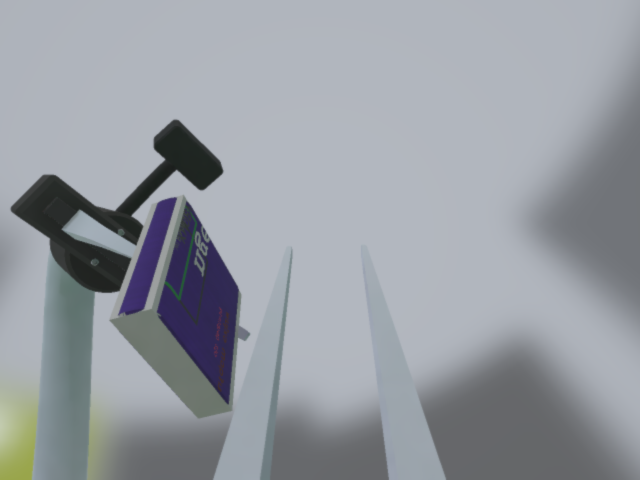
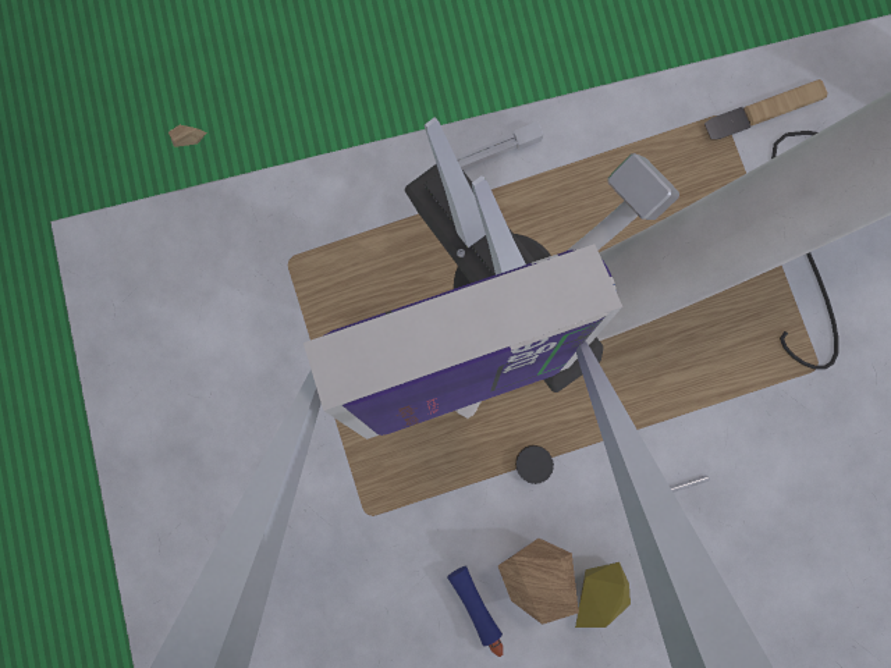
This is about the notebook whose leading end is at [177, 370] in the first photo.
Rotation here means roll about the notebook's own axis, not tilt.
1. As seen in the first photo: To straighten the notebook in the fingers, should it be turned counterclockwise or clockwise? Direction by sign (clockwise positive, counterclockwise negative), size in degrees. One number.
-19

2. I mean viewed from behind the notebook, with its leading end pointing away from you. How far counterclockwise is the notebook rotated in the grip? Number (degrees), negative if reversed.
19

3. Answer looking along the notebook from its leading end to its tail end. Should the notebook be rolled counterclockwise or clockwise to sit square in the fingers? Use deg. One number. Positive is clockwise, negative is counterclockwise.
-19

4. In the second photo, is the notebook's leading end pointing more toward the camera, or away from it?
away

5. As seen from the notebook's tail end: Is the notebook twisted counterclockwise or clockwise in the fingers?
counterclockwise
